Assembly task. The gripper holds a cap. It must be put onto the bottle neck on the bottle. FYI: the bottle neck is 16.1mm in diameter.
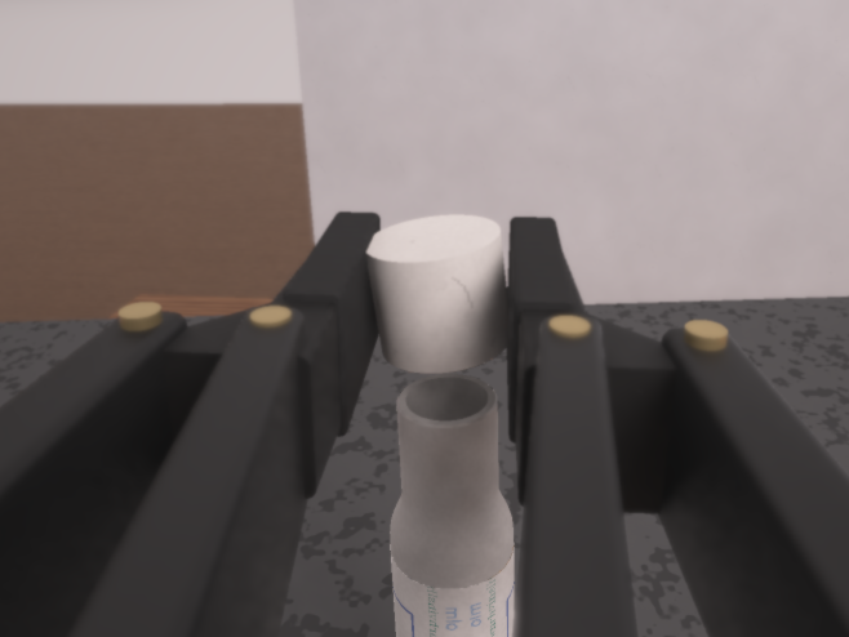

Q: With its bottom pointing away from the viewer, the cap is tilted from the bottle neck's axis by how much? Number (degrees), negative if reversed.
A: 0
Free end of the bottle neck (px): (447, 397)
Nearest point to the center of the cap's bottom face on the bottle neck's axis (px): (445, 357)
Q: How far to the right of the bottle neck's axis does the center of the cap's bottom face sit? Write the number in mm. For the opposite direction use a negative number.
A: 0
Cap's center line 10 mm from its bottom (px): (439, 285)
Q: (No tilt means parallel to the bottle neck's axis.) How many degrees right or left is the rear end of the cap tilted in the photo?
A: 5° left.
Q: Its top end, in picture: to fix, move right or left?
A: right
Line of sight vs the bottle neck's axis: 59°
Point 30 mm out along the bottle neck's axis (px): (440, 219)
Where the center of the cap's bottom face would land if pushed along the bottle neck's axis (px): (448, 381)
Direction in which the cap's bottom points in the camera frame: [0.12, 0.95, 0.30]
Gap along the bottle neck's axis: 7 mm
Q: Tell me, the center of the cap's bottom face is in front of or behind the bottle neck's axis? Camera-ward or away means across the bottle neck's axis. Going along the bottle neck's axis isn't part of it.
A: Behind
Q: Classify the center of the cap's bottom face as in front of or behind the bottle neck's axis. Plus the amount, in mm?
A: 5 mm behind
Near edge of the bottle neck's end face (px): (447, 426)
